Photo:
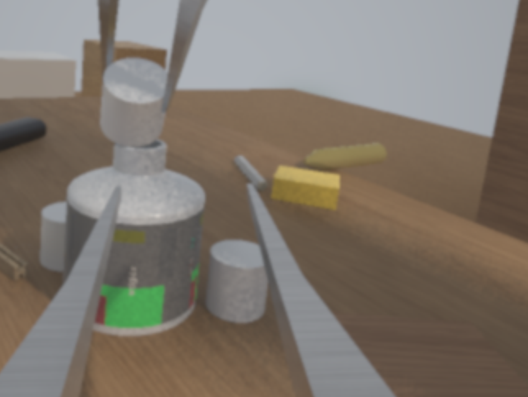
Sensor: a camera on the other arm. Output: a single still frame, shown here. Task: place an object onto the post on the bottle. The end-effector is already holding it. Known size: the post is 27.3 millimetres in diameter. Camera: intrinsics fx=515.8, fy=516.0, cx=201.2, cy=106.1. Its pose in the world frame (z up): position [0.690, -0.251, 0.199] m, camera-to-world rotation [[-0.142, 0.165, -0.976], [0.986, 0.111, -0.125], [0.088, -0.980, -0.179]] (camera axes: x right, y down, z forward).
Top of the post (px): (140, 142)
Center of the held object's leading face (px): (131, 123)
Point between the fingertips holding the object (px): (135, 96)
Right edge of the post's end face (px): (165, 144)
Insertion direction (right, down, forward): [-0.09, 0.98, 0.18]
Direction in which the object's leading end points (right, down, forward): [-0.18, 0.71, 0.68]
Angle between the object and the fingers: 0°
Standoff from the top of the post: 9.4 mm
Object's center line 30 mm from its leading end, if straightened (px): (135, 67)
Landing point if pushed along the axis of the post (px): (130, 141)

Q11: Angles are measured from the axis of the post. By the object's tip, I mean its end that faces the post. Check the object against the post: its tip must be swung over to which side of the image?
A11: Right

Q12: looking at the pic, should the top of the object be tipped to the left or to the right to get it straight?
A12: left

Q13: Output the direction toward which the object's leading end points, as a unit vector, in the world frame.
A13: [-0.52, -0.19, -0.83]

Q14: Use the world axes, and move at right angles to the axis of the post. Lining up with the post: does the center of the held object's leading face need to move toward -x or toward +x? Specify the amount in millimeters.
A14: Hard to tell from this view: probably between 1.0 mm -x and 10.0 mm +x. I'd look again from closer, or from another side.

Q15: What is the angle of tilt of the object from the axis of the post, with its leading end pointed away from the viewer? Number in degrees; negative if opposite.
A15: 33

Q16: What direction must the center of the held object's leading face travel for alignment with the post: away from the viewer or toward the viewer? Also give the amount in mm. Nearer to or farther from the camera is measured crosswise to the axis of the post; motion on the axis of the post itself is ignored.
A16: Can't tell exactly from this view: probably between 5.0 mm toward and 9.0 mm away. A closer look or another angle would help.
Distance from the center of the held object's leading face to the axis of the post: 5.9 mm
